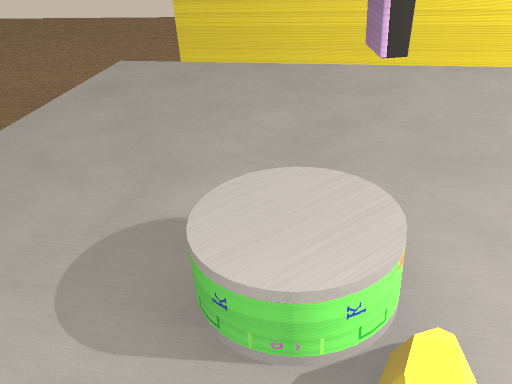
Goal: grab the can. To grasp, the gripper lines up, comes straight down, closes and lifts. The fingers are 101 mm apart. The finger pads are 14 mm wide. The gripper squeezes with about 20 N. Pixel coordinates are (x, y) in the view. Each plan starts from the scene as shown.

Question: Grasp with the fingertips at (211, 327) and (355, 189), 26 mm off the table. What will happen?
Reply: It's held firmly, and lifts cleanly.

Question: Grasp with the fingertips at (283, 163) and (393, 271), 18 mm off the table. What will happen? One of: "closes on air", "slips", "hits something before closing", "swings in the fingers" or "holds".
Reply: hits something before closing

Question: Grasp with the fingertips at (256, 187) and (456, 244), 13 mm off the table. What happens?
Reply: It slips out as the fingers close.

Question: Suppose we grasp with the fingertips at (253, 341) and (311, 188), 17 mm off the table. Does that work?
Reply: Yes.

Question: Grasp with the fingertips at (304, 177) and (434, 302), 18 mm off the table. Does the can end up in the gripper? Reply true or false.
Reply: false

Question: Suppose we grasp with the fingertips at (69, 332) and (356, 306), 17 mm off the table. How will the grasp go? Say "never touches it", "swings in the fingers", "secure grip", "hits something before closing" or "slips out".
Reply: hits something before closing

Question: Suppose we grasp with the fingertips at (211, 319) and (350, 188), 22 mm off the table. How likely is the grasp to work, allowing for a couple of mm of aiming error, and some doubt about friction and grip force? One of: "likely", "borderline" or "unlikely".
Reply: likely
